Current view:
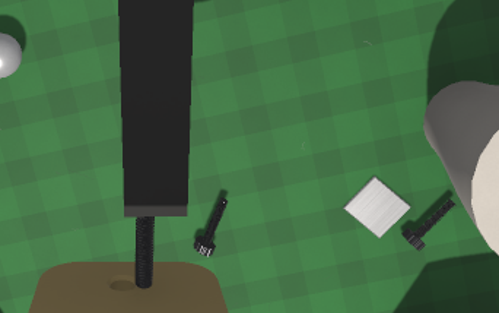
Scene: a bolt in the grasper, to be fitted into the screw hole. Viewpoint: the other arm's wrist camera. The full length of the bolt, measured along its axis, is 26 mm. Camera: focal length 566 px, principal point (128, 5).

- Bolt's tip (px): (143, 283)
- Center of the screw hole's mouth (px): (122, 282)
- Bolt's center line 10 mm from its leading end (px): (144, 241)
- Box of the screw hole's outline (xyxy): [110, 276, 135, 289]
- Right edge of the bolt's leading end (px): (152, 283)
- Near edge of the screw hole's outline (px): (122, 289)

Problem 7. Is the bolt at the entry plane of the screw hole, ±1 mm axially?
Yes
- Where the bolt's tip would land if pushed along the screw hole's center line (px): (143, 285)

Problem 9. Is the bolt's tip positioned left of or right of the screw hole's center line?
Right

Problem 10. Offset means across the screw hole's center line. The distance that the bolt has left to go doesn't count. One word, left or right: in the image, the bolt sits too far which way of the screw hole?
right

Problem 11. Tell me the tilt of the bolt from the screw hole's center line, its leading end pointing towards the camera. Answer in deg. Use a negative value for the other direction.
-11

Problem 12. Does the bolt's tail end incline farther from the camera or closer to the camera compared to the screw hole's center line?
Closer
